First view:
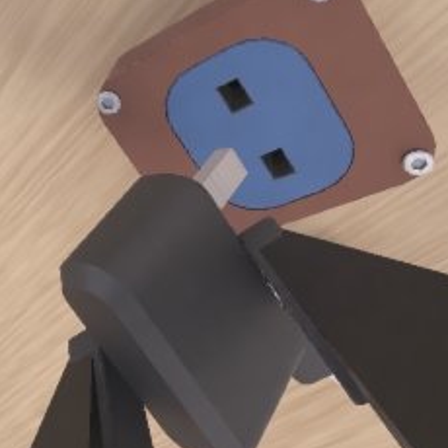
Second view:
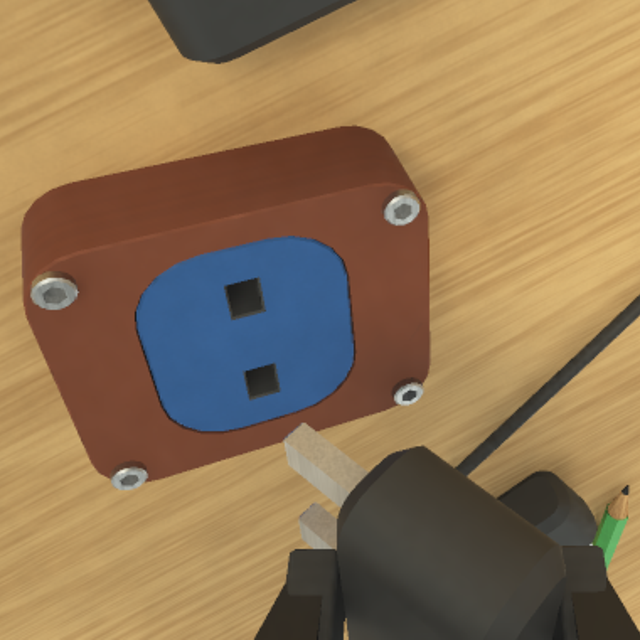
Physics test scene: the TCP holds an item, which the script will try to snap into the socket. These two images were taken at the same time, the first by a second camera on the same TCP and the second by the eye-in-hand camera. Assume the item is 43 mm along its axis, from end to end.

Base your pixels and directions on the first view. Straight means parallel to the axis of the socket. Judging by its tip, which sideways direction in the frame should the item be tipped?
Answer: Left
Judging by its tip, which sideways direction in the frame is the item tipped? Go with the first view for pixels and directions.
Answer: Right
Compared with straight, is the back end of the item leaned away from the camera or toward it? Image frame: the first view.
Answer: Away from the camera
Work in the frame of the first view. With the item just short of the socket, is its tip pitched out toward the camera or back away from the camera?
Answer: Out toward the camera
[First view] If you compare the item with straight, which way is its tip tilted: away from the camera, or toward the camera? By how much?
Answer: Toward the camera, 10 degrees
